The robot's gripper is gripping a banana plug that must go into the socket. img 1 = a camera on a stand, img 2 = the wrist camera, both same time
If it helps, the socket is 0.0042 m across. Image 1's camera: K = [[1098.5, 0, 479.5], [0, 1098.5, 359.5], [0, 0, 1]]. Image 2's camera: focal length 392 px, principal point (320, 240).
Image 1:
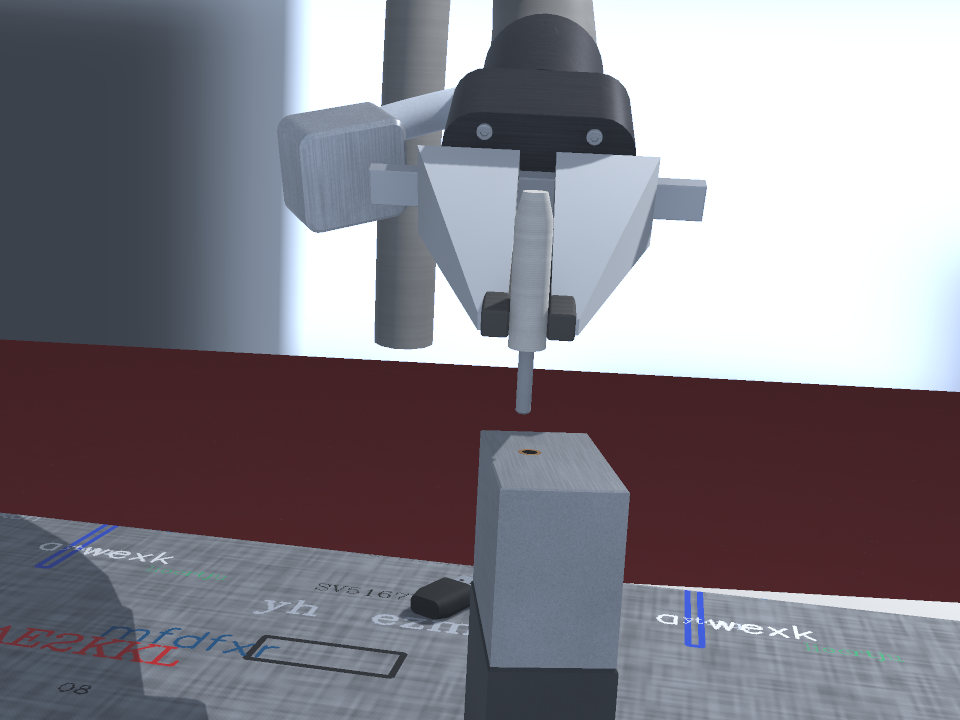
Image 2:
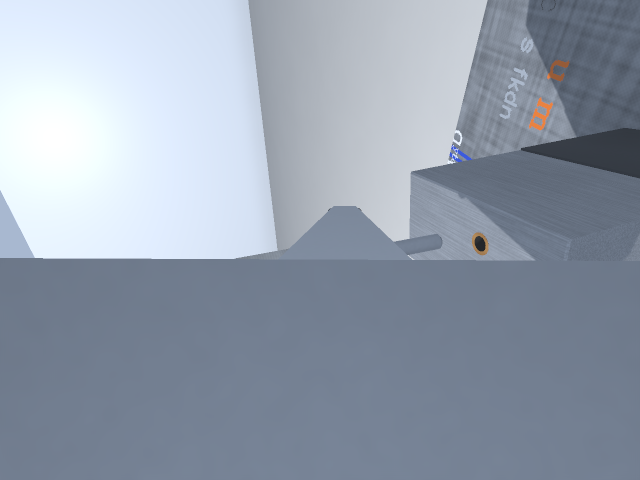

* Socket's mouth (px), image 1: (529, 452)
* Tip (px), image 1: (523, 412)
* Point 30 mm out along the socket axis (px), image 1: (536, 342)
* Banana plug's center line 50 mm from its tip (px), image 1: (533, 224)
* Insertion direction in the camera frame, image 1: [-0.05, 0.98, 0.17]
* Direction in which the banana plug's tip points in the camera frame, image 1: [-0.04, 0.96, 0.26]
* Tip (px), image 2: (439, 240)
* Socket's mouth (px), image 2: (480, 243)
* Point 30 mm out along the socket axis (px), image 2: (379, 271)
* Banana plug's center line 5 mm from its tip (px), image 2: (422, 244)
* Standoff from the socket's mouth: 11 mm
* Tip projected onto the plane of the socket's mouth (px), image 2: (475, 231)
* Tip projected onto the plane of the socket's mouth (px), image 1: (520, 453)

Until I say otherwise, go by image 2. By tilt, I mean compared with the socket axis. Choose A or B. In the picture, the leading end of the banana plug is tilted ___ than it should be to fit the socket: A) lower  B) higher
A

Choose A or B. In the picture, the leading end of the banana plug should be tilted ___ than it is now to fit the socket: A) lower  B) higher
B

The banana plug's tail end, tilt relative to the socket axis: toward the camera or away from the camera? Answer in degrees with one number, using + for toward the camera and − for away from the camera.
-4

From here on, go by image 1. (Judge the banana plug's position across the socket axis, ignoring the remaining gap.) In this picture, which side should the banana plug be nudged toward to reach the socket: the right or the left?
It should be nudged toward the right.

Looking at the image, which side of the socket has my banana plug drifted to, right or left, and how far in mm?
Left, 2 mm
